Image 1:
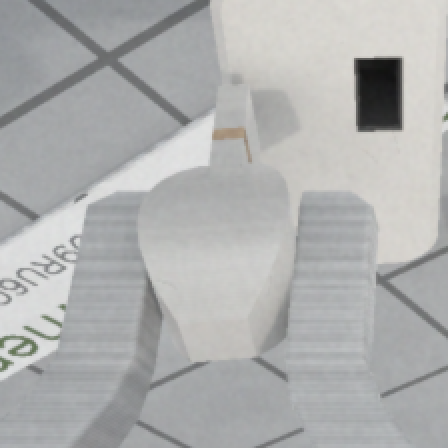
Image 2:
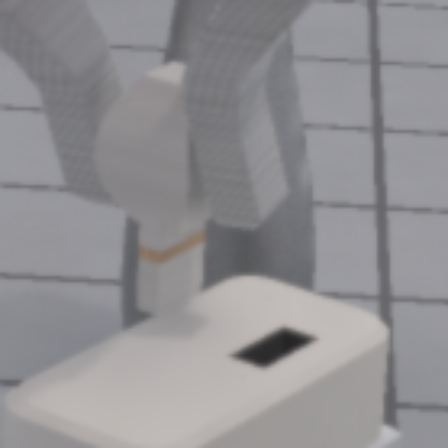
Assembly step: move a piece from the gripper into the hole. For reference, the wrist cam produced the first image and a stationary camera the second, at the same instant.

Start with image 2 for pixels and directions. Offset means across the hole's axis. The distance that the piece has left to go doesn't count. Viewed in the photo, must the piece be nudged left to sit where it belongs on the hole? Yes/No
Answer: No
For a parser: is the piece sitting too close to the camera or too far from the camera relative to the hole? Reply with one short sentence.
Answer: It is too far from the camera.
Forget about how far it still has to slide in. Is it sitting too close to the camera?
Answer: No
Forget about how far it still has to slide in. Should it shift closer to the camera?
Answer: Yes
